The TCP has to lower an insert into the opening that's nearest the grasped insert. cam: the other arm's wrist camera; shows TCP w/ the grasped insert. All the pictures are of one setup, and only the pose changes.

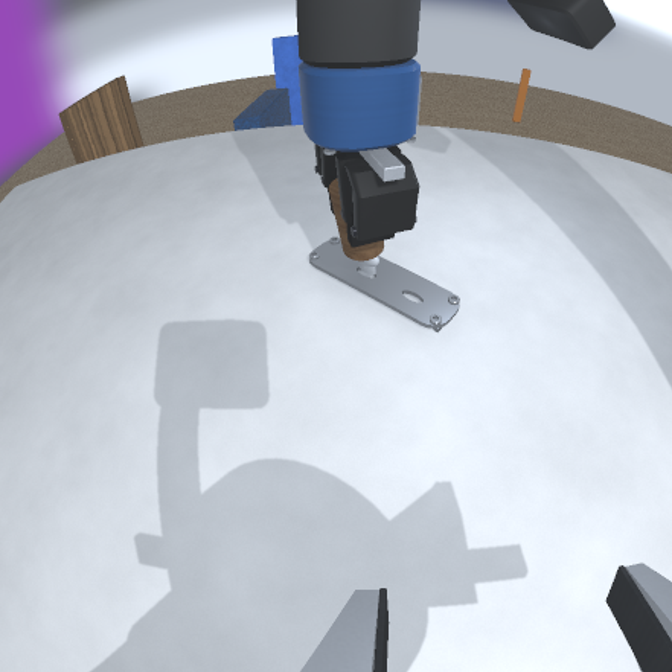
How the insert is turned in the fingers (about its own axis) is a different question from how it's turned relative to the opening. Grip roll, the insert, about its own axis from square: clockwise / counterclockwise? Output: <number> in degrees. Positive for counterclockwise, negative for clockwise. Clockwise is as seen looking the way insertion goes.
24
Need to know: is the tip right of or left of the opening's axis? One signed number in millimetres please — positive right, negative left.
0.9
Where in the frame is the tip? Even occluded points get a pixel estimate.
(367, 269)
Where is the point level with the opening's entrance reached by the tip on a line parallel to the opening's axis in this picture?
(367, 274)

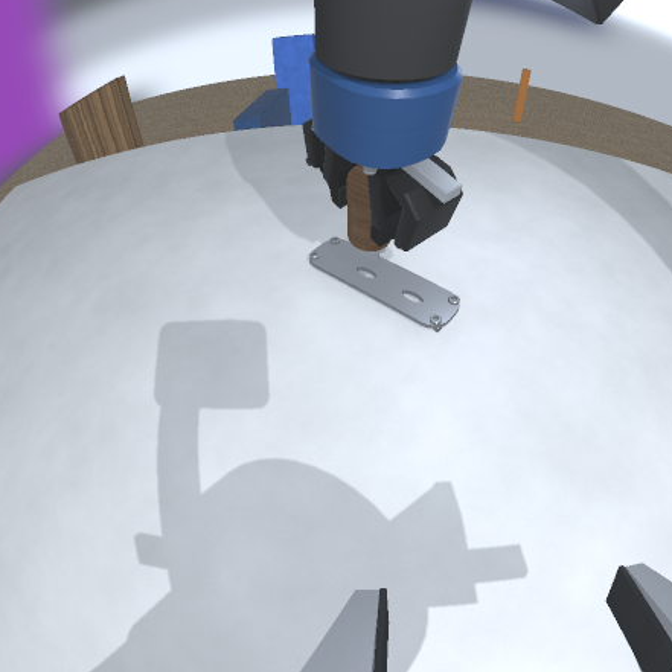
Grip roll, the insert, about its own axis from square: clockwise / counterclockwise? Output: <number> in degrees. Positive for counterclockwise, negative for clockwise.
19
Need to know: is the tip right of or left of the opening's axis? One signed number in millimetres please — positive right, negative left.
1.5
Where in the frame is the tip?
(368, 254)
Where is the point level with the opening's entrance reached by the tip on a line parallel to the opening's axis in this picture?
(368, 273)

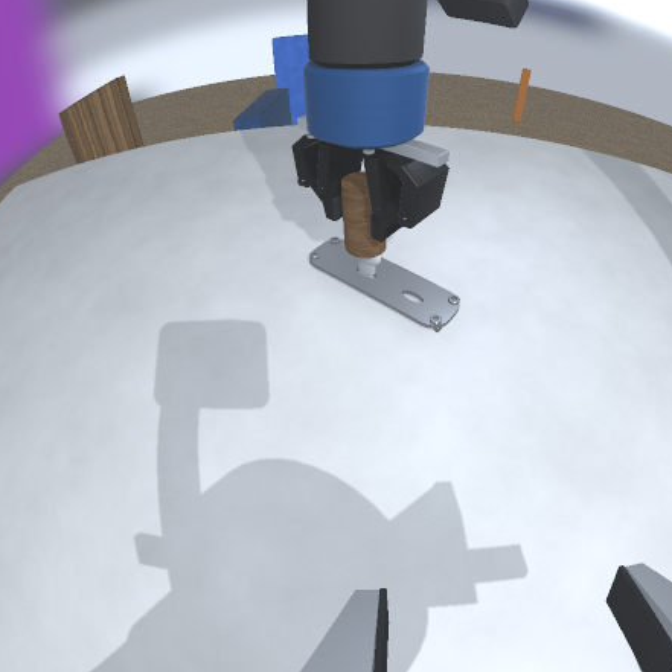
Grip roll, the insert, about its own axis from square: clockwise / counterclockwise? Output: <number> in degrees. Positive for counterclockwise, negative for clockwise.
0
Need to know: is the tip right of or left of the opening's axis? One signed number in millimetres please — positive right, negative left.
0.0
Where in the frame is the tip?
(366, 269)
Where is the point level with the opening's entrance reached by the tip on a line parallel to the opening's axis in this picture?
(366, 272)

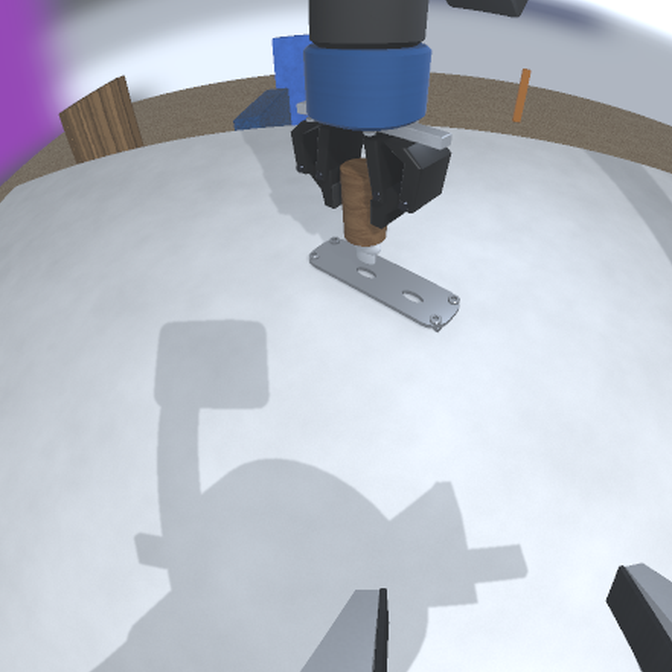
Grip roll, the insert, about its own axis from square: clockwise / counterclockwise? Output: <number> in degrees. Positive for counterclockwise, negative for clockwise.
0
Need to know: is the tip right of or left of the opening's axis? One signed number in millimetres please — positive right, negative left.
0.0
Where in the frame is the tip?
(365, 259)
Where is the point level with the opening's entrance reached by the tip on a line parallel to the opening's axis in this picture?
(366, 272)

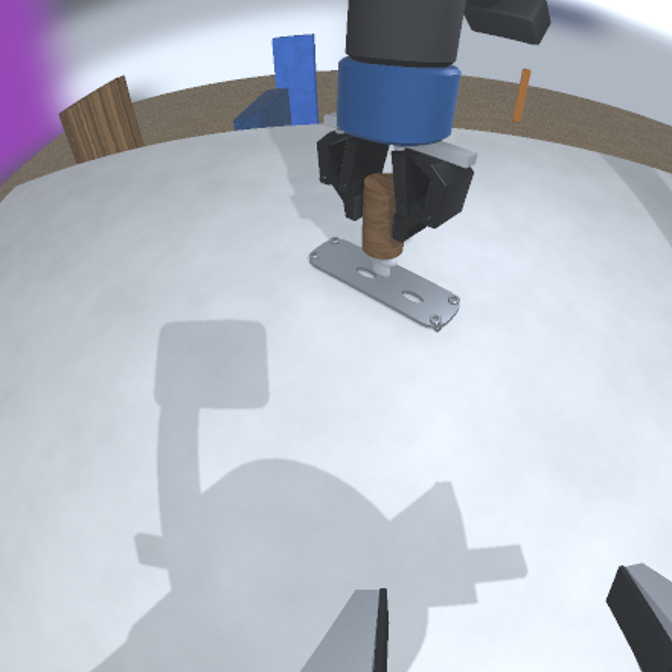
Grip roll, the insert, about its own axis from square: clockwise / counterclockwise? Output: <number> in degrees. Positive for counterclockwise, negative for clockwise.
0
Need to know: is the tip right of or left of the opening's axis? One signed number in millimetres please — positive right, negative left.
8.6
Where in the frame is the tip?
(380, 271)
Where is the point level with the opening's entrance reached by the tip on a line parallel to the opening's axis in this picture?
(380, 273)

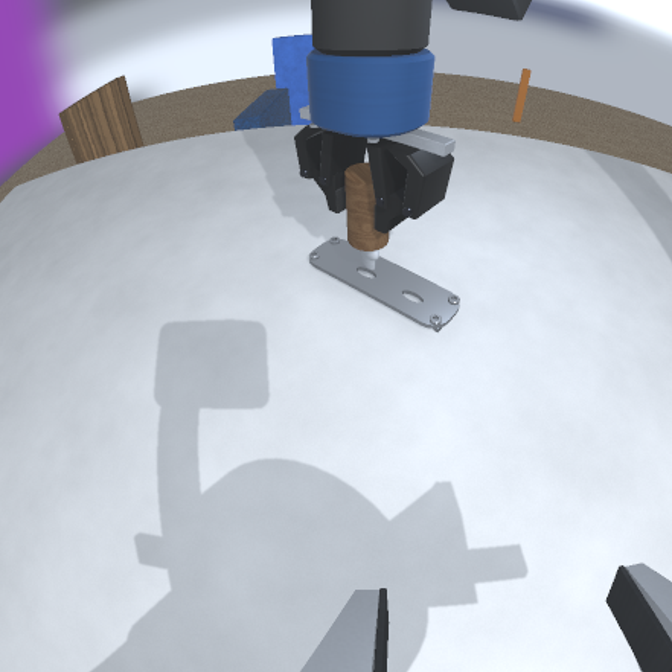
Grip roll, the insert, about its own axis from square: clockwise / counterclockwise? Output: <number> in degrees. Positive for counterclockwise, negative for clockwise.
-23
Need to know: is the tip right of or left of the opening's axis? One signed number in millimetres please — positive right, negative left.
1.4
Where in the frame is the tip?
(368, 263)
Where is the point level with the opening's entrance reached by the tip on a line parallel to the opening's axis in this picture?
(368, 272)

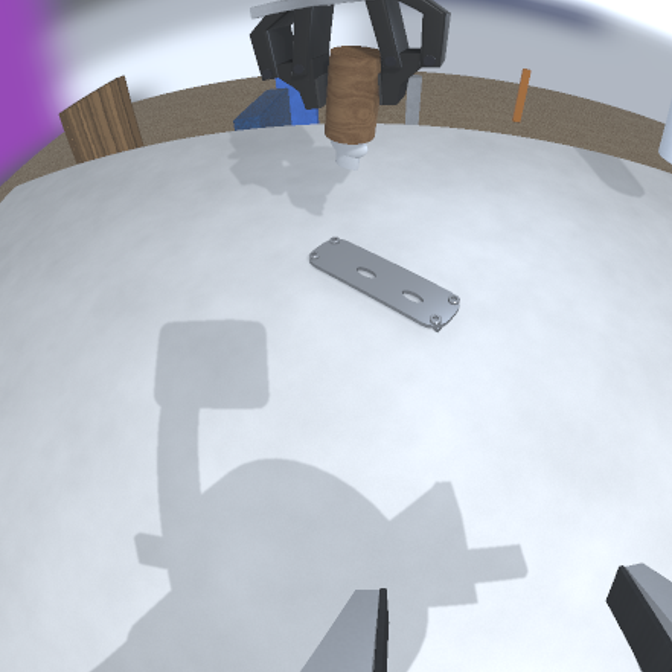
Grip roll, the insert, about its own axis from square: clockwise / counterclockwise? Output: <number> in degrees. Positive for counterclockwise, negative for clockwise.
-21
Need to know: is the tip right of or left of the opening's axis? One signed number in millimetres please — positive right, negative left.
-8.6
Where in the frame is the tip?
(346, 165)
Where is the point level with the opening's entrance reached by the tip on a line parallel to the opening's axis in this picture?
(352, 268)
